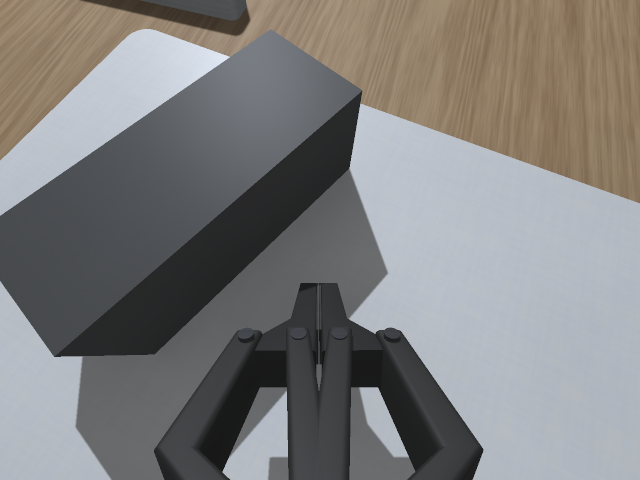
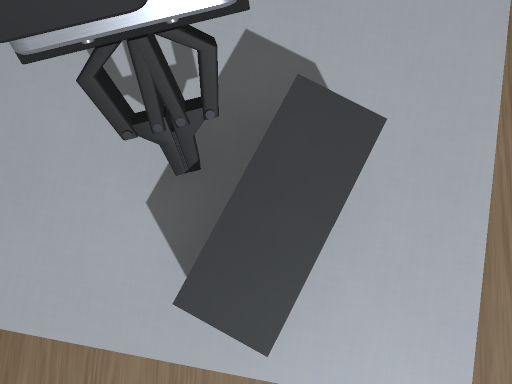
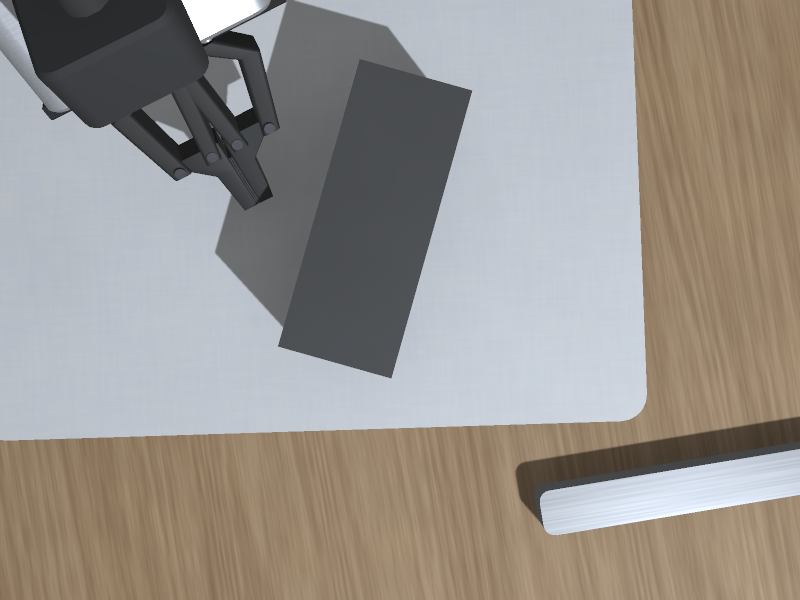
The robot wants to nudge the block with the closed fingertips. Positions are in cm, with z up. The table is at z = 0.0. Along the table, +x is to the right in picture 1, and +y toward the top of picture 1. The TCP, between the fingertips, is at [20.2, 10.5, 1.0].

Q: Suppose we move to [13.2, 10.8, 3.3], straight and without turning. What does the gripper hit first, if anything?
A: The block

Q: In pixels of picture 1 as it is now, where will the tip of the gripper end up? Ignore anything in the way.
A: [107, 278]

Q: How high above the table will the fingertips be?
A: 3.3 cm
